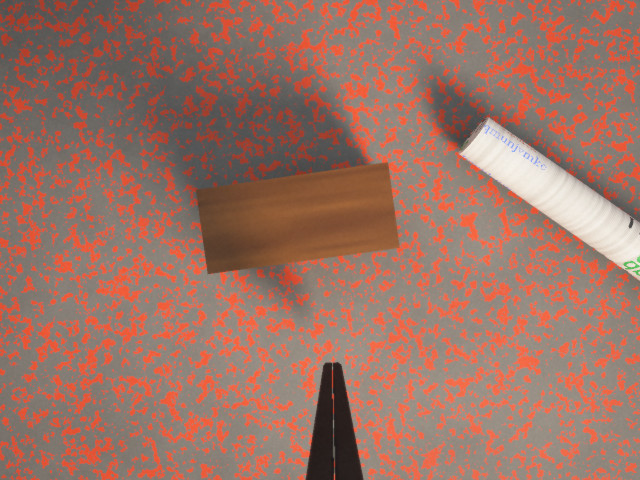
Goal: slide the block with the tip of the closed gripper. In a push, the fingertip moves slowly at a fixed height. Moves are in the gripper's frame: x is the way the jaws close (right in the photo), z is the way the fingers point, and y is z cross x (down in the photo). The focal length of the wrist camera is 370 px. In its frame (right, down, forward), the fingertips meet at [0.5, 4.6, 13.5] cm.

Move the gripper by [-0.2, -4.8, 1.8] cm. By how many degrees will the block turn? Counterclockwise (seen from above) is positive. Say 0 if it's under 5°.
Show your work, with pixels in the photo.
The push goes from [332, 366] to [323, 225].
In the photo, it goes mostly up.
The center of mass is at [300, 220].
The push's line passes right of the center of mass.
Pushing up, right of the center of mass, turns it counterclockwise.
Answer: 16
